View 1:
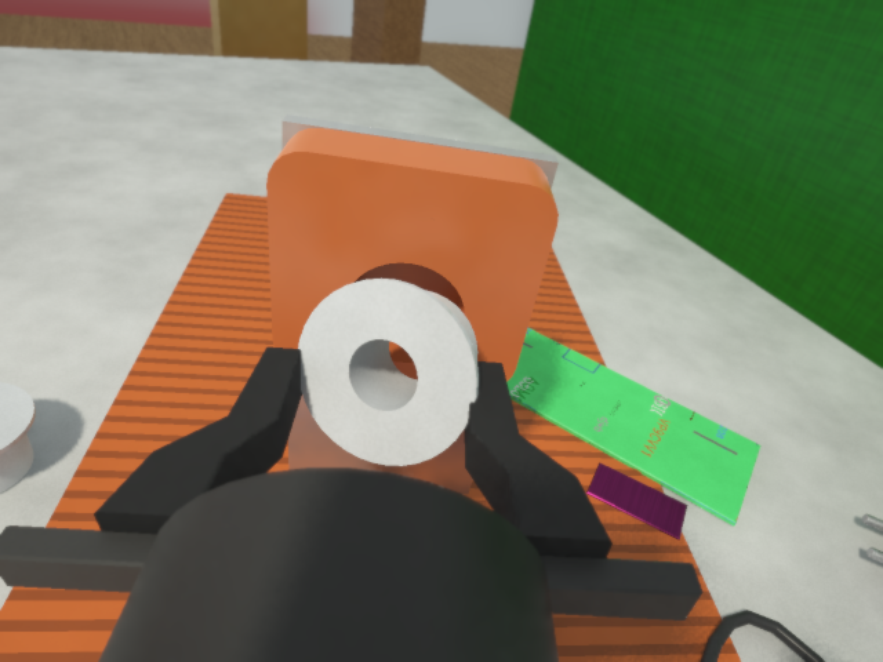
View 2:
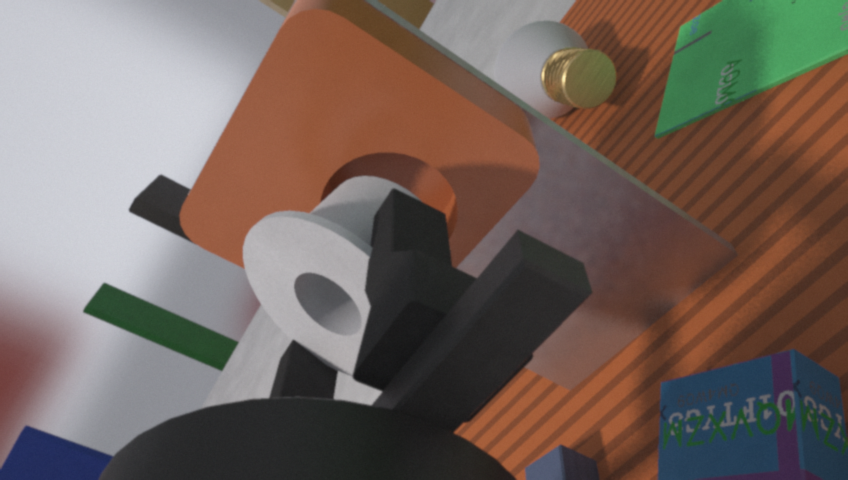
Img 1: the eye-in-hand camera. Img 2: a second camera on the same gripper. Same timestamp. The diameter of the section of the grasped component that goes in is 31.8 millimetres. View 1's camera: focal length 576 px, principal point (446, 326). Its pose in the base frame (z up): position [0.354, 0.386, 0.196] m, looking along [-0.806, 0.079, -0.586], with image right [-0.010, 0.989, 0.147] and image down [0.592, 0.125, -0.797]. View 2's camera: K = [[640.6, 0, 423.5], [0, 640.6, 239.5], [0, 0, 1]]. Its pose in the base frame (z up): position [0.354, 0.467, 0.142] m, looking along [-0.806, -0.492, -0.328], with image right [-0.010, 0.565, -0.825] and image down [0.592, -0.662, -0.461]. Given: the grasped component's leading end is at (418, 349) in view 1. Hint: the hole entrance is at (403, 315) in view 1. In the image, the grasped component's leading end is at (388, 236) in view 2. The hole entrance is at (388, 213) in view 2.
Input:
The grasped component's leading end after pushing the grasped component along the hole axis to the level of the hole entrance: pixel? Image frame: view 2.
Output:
(392, 196)
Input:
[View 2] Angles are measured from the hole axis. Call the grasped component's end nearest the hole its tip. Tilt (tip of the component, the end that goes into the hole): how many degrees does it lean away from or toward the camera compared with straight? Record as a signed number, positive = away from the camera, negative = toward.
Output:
-8°
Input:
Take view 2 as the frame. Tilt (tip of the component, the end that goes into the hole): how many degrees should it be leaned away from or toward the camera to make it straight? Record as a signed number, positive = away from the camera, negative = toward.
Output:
8°
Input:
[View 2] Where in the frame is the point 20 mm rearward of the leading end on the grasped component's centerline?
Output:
(338, 292)
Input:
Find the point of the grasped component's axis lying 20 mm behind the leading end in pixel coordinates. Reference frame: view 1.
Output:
(389, 370)
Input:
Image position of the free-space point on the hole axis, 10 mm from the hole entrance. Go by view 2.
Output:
(386, 236)
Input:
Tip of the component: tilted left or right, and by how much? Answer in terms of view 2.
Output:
Right by 28°
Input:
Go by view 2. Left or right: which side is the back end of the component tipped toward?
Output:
Left
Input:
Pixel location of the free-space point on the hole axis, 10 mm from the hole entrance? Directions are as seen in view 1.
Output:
(401, 337)
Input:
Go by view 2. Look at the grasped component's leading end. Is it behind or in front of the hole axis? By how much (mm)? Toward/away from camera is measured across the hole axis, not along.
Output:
In front, 5.2 mm
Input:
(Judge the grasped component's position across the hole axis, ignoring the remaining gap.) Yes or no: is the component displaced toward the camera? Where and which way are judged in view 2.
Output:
Yes
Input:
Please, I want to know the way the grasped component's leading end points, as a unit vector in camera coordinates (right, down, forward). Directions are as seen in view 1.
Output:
[0.29, -0.20, 0.94]
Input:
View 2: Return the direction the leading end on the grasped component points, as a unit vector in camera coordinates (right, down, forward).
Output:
[0.48, -0.58, 0.66]
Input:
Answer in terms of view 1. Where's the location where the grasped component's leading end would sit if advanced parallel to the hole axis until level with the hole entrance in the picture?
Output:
(421, 312)
